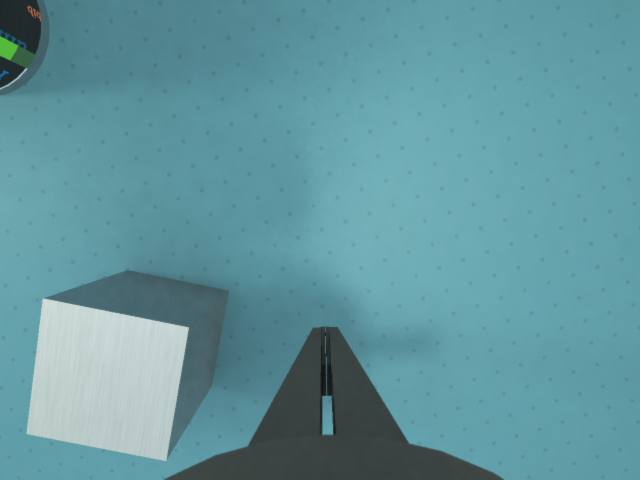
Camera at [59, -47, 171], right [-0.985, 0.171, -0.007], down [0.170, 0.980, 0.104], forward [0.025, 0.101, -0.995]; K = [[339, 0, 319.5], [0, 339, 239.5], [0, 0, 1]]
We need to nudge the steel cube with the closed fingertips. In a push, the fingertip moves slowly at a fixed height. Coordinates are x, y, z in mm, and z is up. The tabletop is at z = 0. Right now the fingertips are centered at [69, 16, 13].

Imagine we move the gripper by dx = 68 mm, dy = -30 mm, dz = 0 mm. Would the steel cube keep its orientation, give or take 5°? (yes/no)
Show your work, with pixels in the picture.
The push goes from [325, 338] to [174, 302].
In the picture, it goes mostly left.
The center of mass is at [143, 350]. Projected to the push's height, it's at [158, 338].
The push's line passes above the center of mass.
Pushing left, above the center of mass, turns it counterclockwise.
Answer: no

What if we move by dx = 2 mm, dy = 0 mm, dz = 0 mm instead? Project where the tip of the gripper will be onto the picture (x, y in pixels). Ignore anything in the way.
[321, 339]
